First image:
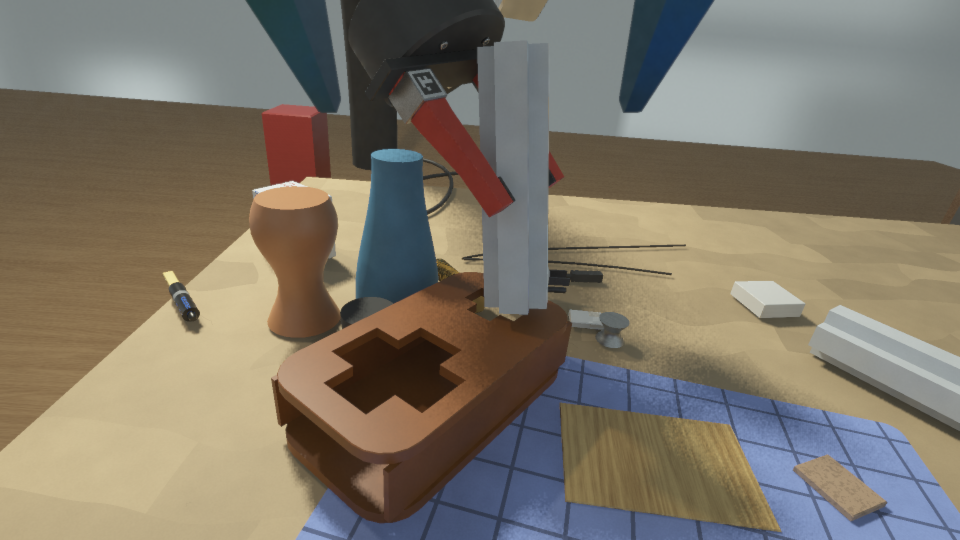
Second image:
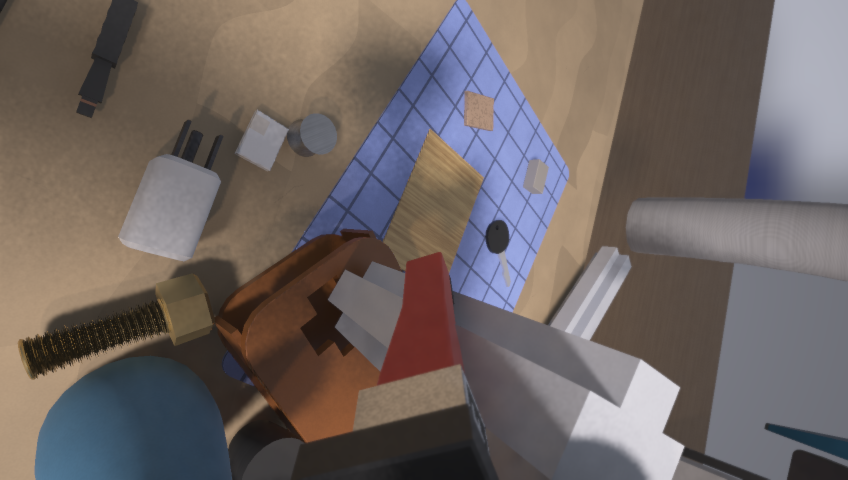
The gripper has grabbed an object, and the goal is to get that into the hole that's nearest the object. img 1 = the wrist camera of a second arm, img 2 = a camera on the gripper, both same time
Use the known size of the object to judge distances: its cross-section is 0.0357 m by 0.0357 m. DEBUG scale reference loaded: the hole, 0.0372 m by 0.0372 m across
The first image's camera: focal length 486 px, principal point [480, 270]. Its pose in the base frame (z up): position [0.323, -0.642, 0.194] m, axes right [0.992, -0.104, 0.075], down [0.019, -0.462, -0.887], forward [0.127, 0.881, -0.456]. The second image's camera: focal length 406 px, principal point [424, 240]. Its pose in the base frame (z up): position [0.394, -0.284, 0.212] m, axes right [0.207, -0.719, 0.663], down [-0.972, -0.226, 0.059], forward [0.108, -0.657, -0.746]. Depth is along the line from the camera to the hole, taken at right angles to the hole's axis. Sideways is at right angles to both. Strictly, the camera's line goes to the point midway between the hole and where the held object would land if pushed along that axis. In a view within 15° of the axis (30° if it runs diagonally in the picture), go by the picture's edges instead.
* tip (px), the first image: [516, 303]
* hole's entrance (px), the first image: [497, 303]
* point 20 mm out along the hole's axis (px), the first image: [500, 274]
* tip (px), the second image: [367, 300]
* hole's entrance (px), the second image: [340, 316]
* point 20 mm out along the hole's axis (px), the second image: [363, 325]
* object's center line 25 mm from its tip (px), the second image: [387, 313]
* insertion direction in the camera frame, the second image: [-0.66, -0.06, 0.75]
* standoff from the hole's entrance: 5.9 mm
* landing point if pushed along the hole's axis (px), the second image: [360, 298]
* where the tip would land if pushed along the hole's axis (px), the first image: [515, 311]
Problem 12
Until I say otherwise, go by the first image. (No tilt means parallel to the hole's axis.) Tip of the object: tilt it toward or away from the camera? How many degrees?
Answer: Away, 11°
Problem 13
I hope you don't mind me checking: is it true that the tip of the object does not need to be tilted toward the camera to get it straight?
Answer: Yes
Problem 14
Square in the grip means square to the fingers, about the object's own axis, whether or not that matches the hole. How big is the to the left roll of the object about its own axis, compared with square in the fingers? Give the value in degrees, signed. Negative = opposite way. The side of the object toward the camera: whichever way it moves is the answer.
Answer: -30
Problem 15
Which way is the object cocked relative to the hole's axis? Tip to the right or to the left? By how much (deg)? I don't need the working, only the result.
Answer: 7° right
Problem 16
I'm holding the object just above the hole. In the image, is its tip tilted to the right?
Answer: Yes
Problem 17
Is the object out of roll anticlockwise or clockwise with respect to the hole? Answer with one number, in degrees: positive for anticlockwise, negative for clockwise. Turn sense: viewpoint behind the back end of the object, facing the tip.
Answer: 29
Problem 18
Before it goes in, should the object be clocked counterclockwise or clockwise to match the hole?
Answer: clockwise
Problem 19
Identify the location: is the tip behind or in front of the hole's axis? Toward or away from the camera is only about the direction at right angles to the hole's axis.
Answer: in front
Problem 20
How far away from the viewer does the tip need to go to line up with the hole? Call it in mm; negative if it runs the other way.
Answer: 7.0
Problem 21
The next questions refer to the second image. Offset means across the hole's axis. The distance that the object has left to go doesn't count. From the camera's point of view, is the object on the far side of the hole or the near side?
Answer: The far side
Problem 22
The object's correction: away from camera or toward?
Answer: Toward the camera.
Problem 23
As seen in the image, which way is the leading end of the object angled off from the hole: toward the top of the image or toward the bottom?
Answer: top
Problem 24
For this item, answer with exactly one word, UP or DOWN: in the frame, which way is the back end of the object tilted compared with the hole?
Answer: DOWN
